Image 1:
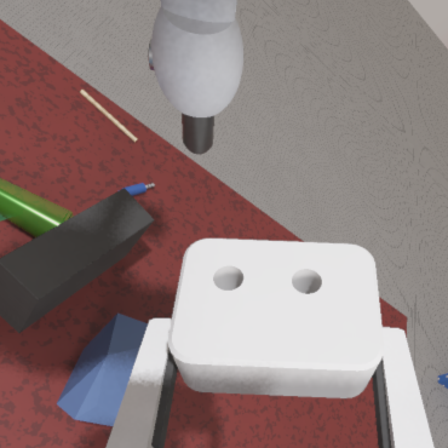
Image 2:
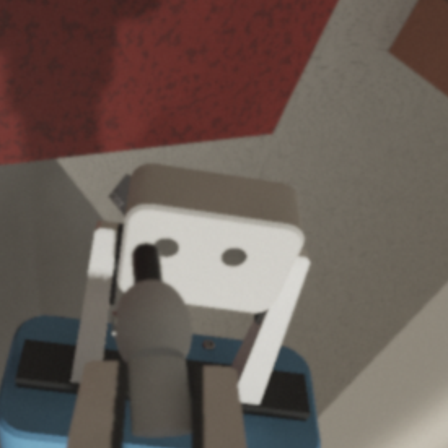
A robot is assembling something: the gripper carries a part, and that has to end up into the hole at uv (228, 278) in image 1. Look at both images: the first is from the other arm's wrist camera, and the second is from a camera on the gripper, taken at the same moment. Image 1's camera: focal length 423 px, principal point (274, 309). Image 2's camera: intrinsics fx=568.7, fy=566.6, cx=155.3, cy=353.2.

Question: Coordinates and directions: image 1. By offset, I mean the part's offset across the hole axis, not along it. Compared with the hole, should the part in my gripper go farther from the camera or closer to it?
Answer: It should go closer to the camera.
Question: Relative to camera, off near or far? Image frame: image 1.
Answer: Far
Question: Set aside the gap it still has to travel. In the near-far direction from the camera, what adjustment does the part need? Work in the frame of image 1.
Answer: Move it nearer the camera.
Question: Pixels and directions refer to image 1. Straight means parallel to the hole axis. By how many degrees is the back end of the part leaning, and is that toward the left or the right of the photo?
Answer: 7°, toward the right.
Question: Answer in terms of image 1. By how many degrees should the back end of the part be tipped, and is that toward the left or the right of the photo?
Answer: 7°, toward the left.
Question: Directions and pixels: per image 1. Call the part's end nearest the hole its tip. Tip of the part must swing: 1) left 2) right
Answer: 2
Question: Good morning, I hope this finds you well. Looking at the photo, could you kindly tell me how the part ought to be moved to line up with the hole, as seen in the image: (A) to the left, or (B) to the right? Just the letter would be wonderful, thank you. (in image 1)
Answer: B
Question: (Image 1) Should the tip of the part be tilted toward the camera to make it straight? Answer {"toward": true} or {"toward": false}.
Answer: {"toward": true}
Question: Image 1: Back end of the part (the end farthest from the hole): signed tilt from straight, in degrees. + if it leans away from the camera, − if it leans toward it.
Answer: -8°
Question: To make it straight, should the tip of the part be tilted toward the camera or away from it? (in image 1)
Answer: The tip should be tilted 8° toward the camera.
